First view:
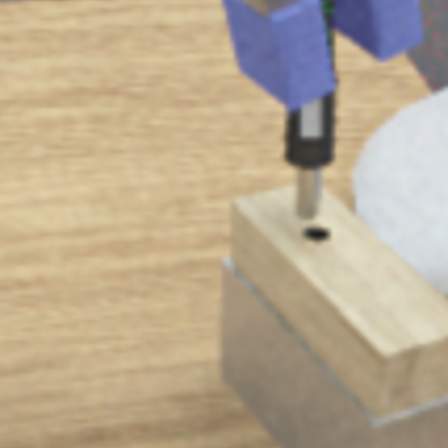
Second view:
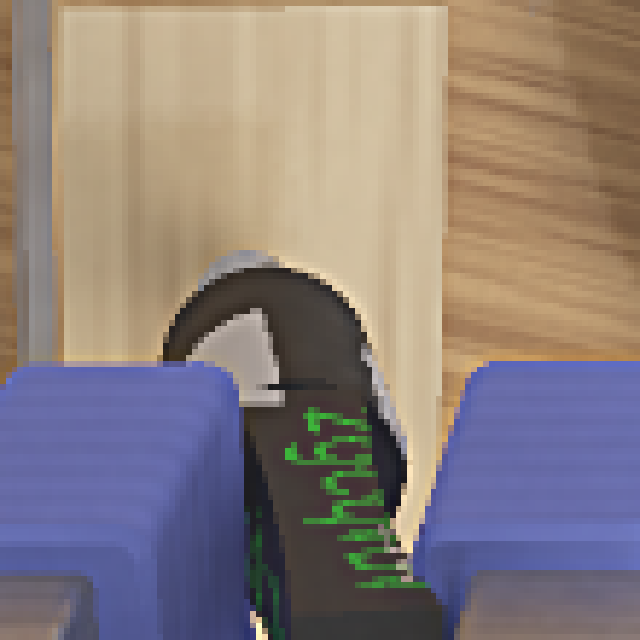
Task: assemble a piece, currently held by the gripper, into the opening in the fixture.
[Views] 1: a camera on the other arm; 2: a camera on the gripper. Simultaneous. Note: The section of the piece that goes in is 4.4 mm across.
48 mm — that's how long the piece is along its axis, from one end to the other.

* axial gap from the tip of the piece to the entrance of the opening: 2.3 mm
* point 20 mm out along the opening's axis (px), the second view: [288, 502]
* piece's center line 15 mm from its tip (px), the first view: [310, 132]
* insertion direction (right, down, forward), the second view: [-0.28, -0.28, 0.92]
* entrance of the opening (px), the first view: [316, 234]

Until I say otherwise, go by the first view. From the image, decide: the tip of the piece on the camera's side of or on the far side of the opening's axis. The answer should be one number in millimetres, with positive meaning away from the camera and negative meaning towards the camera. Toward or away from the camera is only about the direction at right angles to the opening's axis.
2.6

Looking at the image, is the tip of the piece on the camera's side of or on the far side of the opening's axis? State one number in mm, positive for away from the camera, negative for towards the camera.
2.6
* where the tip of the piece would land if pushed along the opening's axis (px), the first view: [307, 225]
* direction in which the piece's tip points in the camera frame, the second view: [-0.27, -0.25, 0.93]
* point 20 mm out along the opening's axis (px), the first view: [323, 126]

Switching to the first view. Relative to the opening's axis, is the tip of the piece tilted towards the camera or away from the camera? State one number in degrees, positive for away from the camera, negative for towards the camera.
-1
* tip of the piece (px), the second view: [246, 296]

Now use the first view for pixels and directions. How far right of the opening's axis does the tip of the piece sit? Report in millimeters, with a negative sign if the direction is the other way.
-1.7

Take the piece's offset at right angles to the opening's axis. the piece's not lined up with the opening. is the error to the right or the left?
to the left
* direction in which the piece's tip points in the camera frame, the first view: [-0.05, 0.78, 0.63]
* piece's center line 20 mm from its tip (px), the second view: [286, 435]
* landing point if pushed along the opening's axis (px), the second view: [241, 280]
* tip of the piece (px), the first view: [307, 213]
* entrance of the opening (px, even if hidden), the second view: [243, 346]
